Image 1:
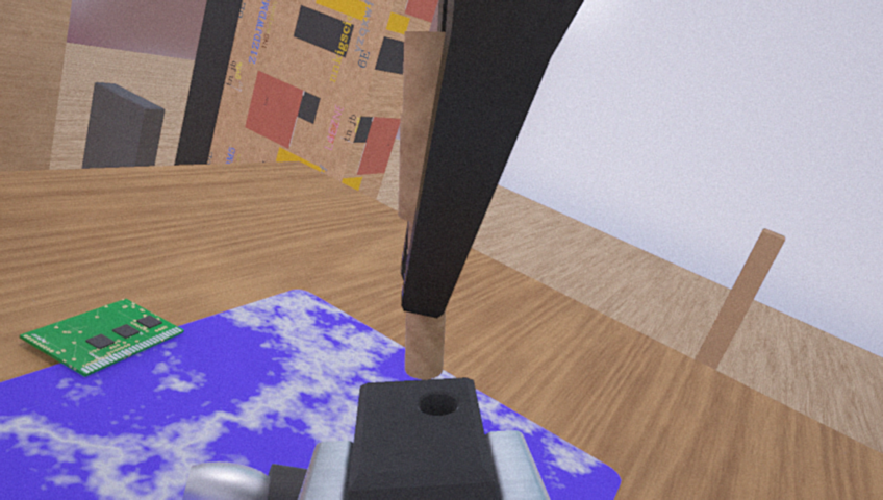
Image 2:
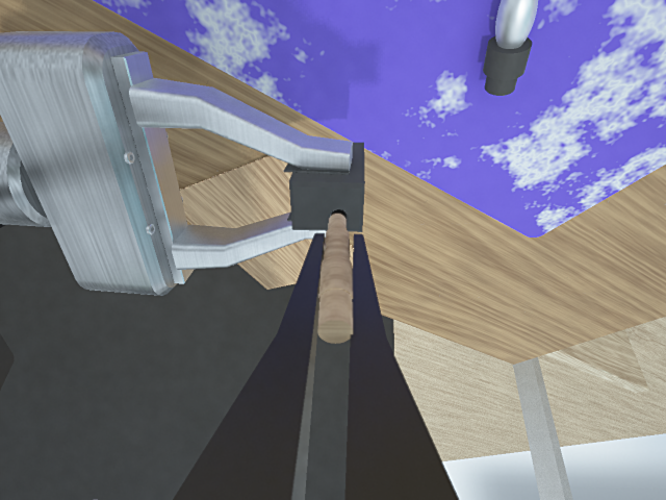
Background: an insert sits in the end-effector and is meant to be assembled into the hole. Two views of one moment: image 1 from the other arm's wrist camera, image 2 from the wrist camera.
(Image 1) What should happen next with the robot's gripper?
Swing the insert's tail end 4° to the left and 3° nearer to the camera, pivoting on its tip. Shift the insert 2.4 mm to the right. Then guide it straight in.
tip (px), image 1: (423,370)
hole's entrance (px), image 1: (438,403)
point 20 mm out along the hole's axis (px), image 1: (435,301)
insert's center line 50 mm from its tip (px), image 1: (434,78)
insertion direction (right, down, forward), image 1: [0.03, 0.94, 0.33]
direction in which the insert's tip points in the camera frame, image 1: [-0.04, 0.96, 0.29]
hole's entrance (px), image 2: (338,217)
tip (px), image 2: (337,220)
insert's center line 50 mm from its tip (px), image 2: (335,314)
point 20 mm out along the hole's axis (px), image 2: (336,243)
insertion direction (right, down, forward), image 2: [0.06, -0.55, 0.84]
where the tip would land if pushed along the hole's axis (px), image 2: (338,212)
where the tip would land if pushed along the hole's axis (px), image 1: (425,404)
